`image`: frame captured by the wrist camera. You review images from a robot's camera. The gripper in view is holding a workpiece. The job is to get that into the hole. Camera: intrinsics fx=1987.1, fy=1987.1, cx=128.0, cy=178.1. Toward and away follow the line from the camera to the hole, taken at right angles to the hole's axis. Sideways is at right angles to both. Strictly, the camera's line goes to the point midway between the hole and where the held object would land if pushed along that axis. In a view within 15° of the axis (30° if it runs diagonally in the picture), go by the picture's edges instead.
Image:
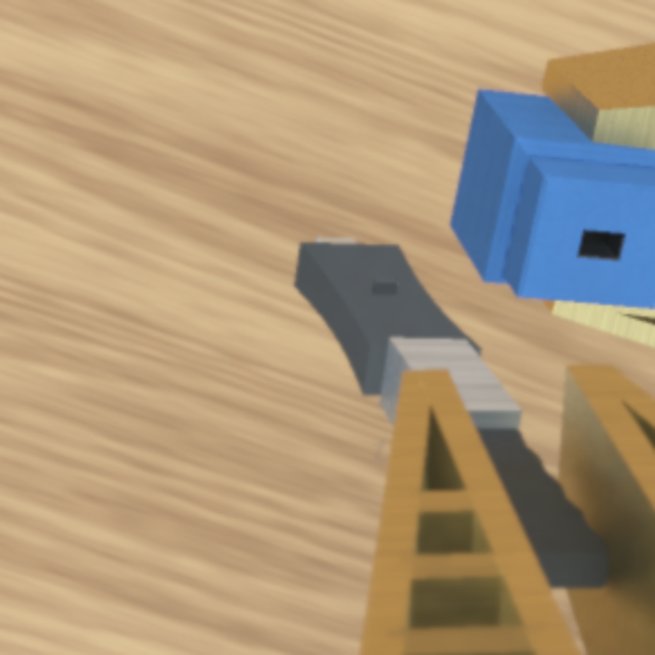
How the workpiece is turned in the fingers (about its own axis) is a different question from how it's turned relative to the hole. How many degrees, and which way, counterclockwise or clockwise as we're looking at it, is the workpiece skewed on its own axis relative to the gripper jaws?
7.3 degrees clockwise

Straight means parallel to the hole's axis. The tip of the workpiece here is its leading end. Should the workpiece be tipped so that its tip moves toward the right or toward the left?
Its tip should move toward the right.

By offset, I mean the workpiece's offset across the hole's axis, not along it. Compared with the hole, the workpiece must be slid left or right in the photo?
Right

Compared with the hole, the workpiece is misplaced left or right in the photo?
Left

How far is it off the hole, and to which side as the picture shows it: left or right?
23.3 mm to the left

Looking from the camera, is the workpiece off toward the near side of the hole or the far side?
Near side

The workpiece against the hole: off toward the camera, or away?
toward the camera

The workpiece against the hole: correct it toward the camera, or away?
away
